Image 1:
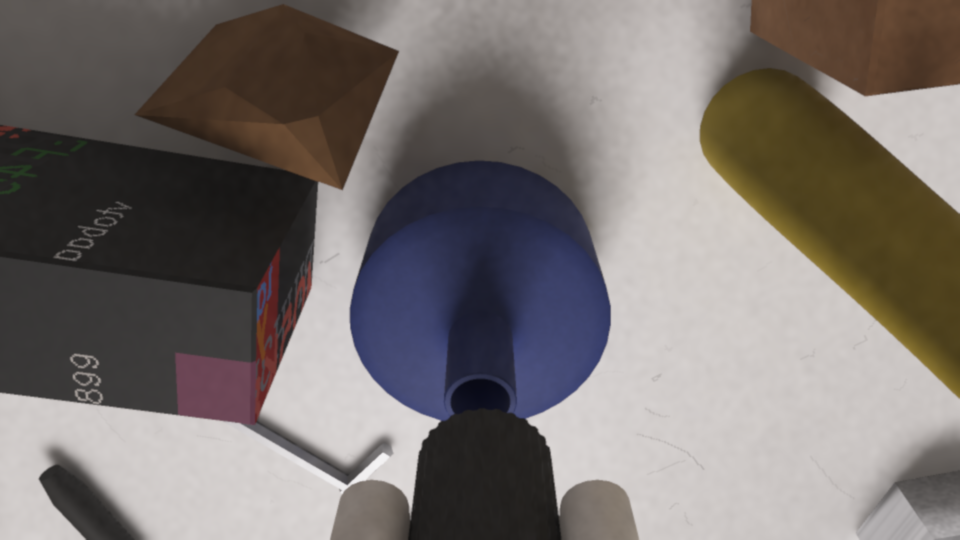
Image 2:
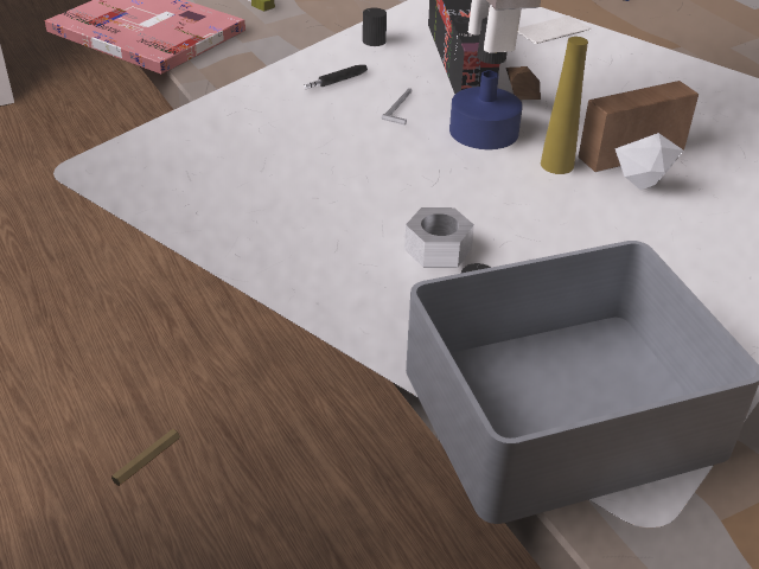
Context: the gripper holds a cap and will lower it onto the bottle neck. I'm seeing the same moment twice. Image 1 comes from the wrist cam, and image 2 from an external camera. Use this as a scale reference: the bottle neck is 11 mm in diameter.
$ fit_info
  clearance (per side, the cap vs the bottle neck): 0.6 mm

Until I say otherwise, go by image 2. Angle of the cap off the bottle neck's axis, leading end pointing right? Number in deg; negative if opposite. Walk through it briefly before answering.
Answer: Leading end at (491, 57)
10 mm back along its center line: (493, 42)
If it were straight, that would be at (493, 42)
The difference has a component of 0.6 px right
At about 1.64 px/mm, that's 0.6 / 1.64 = 0.4 mm
Its back end leans asin(0.4 / 10) = 2° that way, so its leading end points left
So: -2
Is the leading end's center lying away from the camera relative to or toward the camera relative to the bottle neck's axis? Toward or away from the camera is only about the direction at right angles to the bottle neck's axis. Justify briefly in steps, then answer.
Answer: Image 2: leading end at (491, 57), bottle neck at (490, 74)
Image 1: leading end at (484, 462), bottle neck at (480, 402)
Let g be the gap along the axis, d the offset away from image 2's camera, and s the offset to the right in image 2
s ≈ -0.2 mm
In image 2 it looks 10.1 mm out along the axis: 0.9 g + 0.44 d = 10.1
In image 1 it looks 0.6 mm across the axis (right is positive): -0.91 d + 0.42 s = 0.6
Solving: g = 11.6 mm, d = -0.8 mm
So: toward
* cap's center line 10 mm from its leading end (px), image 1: (484, 519)
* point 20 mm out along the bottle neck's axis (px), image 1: (480, 508)
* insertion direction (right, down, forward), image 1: [-0.01, -0.49, 0.87]
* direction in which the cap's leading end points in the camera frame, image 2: [-0.07, 0.78, 0.62]
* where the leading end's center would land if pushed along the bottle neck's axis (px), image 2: (489, 74)
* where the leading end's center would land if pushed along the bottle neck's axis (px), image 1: (484, 405)
